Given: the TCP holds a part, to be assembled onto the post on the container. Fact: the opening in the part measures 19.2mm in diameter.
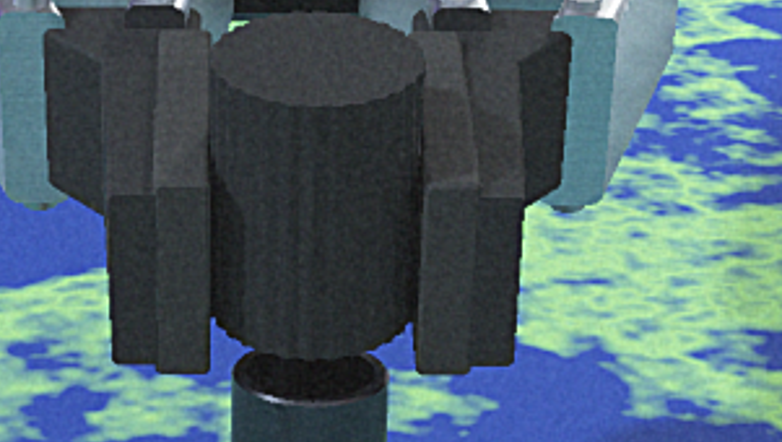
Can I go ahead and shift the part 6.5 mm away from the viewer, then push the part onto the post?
No. That move goes the wrong way. Tilt the part's top 7.7° away from the viewer, pivoting on its bottom. Shift the part 6.5 mm toward the viewer. Then guide it straight on.
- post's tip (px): [310, 370]
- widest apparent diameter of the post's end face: 158 px
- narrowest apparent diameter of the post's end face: 64 px
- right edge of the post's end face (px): [389, 372]
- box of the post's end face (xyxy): [231, 339, 389, 403]
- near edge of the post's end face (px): [309, 403]
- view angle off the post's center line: 66.0°
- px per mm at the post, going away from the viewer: 3.6
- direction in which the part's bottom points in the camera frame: [-0.02, 0.81, 0.59]
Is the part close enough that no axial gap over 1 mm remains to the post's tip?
no
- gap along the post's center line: 5.0 mm
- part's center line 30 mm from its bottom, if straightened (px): [319, 49]
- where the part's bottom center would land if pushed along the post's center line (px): [310, 347]
